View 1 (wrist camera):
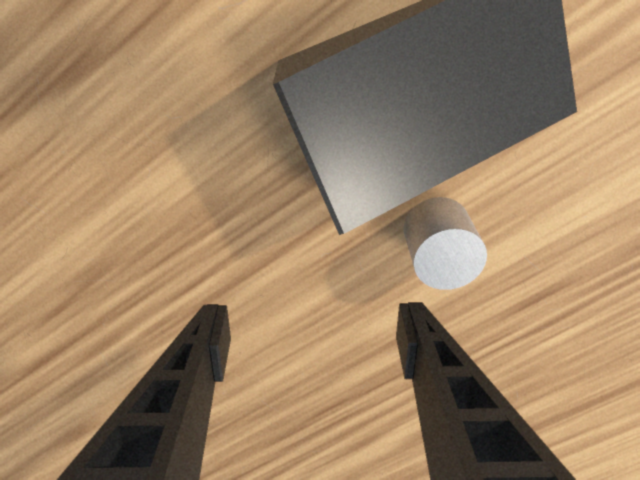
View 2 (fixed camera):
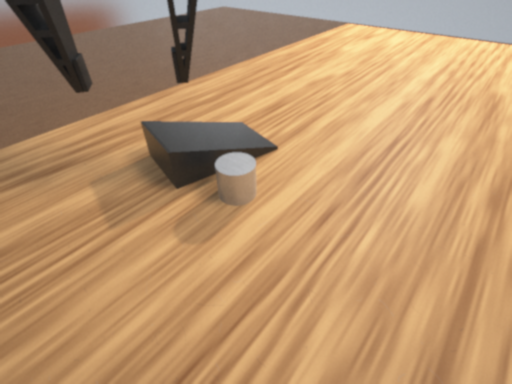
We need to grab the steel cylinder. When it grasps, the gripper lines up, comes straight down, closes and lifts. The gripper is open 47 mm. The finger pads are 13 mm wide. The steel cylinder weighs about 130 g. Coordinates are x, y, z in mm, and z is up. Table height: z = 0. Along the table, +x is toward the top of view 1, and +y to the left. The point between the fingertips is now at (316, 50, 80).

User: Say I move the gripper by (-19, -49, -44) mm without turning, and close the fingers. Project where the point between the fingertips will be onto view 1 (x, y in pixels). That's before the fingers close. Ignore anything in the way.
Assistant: (445, 282)

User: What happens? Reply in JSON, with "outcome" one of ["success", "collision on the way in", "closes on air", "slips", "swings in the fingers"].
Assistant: {"outcome": "closes on air"}
